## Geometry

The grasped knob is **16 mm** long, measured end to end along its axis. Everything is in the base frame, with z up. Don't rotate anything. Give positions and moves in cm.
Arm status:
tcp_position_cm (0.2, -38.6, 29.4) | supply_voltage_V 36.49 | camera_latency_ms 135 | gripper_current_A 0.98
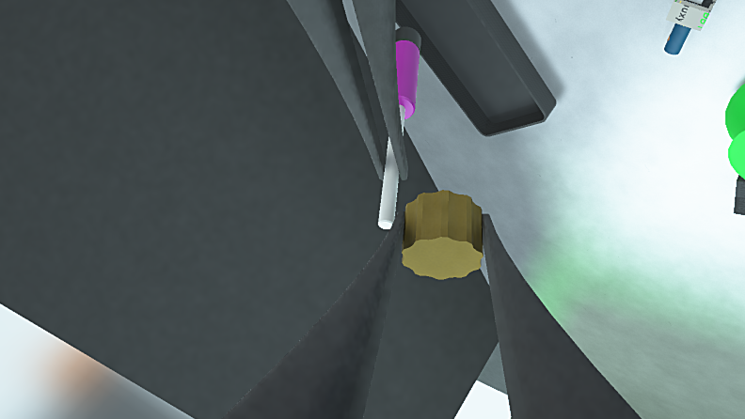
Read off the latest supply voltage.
36.49 V
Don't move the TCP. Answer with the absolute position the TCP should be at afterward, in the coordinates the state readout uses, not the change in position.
(0.2, -38.6, 29.4)
